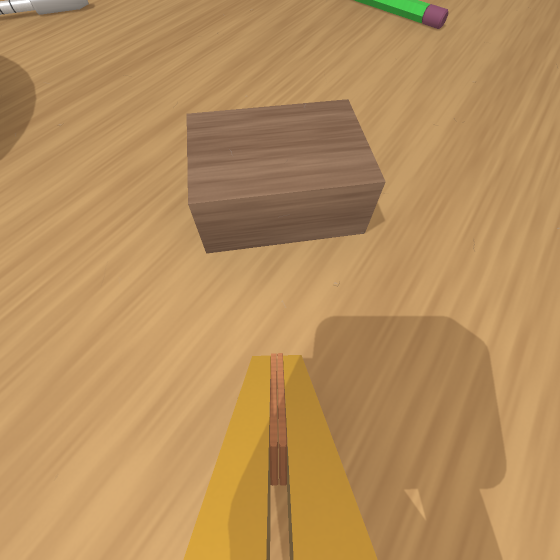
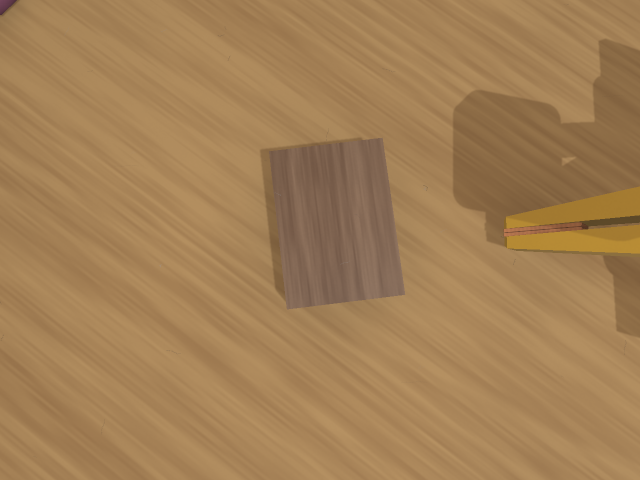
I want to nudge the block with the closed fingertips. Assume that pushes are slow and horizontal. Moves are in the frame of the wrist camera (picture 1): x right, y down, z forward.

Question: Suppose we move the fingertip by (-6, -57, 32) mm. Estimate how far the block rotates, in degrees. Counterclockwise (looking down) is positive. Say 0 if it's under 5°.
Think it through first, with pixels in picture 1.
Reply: The push goes from (277, 369) to (262, 195).
In picture 1, it goes mostly up.
The center of mass is at (278, 175). Projected to the push's height, it's at (278, 181).
The push's line passes left of the center of mass.
Pushing up, left of the center of mass, turns it clockwise.
Answer: -14
